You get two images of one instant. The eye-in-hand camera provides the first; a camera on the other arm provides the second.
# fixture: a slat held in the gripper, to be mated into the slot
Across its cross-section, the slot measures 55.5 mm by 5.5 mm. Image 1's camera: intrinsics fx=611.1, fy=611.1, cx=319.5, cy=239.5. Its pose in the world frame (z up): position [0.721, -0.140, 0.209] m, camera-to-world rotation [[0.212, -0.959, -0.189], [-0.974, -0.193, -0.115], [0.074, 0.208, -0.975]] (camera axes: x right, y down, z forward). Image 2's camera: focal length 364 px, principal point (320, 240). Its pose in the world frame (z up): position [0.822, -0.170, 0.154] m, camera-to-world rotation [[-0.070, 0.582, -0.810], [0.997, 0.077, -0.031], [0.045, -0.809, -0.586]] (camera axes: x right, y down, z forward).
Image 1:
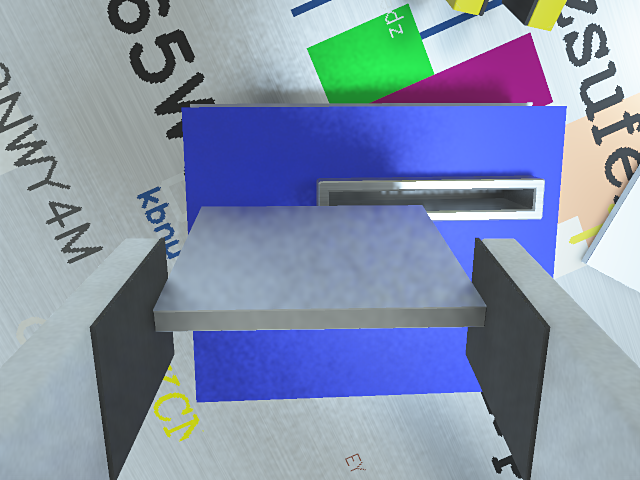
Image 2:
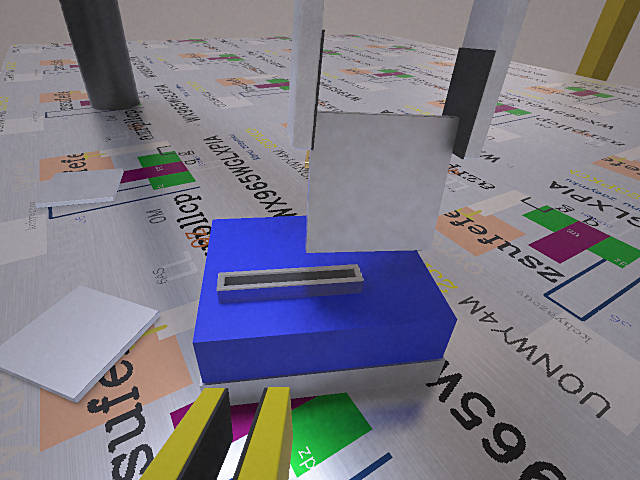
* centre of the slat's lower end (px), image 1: (312, 213)
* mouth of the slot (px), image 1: (432, 201)
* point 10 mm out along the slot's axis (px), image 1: (443, 206)
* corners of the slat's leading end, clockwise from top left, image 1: (201, 206), (422, 204), (421, 219), (202, 221)
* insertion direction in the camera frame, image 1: [-0.07, -0.21, 0.98]
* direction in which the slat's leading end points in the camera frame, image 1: [-0.04, -0.36, 0.93]
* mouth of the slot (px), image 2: (291, 276)
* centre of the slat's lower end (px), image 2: (368, 249)
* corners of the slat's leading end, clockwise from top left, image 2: (305, 248), (426, 246), (430, 250), (306, 253)
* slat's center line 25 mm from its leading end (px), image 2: (376, 193)
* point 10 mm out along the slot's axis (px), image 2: (291, 257)
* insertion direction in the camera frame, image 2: [-0.04, 0.81, 0.59]
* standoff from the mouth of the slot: 11.4 mm
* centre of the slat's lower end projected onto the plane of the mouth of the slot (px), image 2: (365, 270)
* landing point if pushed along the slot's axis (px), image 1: (309, 205)
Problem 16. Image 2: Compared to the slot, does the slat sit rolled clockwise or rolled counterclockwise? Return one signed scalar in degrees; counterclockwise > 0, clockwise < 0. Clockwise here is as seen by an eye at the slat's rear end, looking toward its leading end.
0
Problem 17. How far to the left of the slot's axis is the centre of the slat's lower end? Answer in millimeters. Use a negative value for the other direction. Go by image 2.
-31.9
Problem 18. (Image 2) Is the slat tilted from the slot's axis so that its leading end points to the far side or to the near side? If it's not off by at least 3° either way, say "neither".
near side
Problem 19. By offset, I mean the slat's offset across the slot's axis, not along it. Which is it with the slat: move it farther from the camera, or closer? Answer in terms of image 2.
Move it closer to the camera, 7.9 mm.
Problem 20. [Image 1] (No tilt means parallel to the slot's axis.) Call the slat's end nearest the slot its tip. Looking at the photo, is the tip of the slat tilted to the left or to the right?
To the right.
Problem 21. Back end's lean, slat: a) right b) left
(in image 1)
b
